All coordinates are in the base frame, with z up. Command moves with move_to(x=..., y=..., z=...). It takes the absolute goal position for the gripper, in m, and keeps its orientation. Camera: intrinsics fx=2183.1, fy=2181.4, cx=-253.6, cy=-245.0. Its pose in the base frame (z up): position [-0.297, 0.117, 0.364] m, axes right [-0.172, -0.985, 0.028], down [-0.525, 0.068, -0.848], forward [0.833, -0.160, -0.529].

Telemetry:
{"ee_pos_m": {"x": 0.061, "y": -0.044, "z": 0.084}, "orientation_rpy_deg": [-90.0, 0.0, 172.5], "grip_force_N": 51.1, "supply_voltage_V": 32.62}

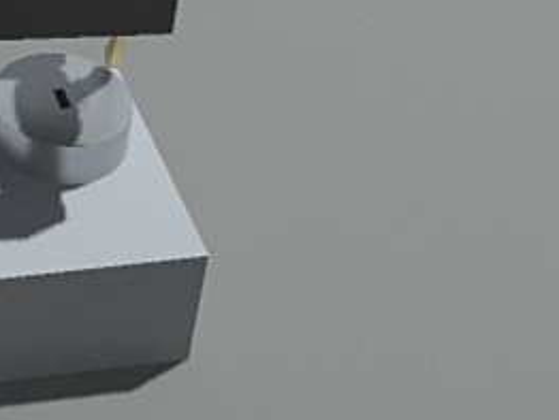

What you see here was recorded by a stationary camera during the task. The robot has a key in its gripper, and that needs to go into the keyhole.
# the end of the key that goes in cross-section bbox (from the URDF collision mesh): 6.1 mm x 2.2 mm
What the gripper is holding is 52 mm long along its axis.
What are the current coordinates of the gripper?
{"x": 0.061, "y": -0.044, "z": 0.084}

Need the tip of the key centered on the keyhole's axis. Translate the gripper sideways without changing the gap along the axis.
move_to(x=0.053, y=-0.031, z=0.084)

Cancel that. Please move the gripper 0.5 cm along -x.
move_to(x=0.056, y=-0.044, z=0.084)
